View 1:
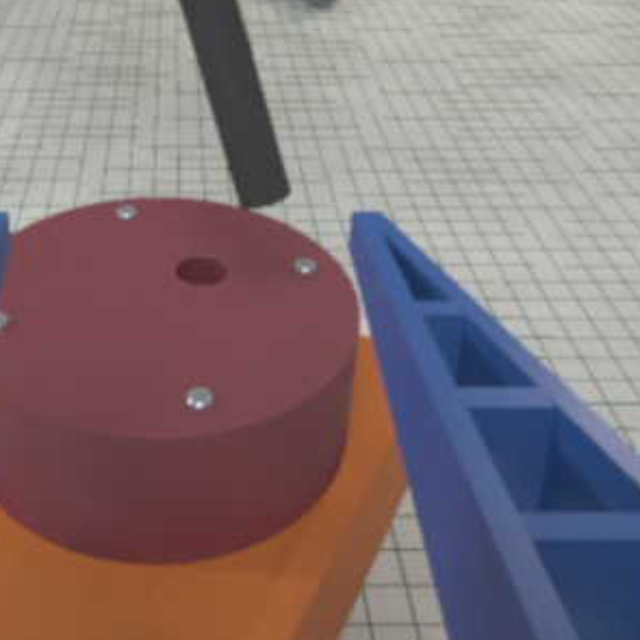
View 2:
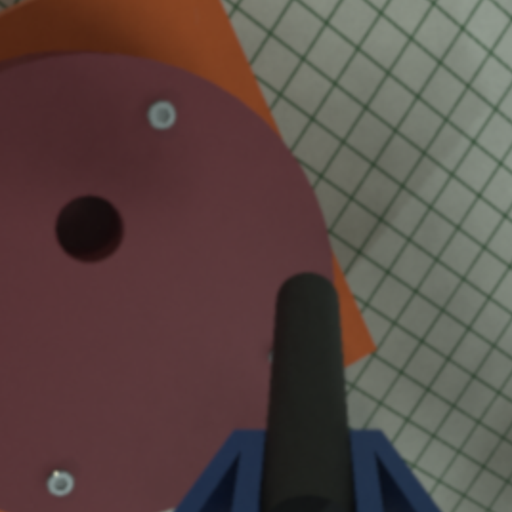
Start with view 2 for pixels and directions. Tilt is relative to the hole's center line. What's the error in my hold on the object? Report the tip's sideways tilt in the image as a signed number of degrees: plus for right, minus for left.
20°

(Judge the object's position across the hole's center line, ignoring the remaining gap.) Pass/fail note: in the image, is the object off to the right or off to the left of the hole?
Off to the right

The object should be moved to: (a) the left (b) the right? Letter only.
a

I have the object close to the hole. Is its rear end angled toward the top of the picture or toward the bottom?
Bottom

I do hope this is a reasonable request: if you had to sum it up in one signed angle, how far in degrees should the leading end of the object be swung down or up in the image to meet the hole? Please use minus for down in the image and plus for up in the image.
-7°

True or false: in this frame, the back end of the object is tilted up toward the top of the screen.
False

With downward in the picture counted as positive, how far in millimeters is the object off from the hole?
+6.7 mm

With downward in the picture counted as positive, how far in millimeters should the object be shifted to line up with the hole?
-6.7 mm

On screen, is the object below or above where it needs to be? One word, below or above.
below
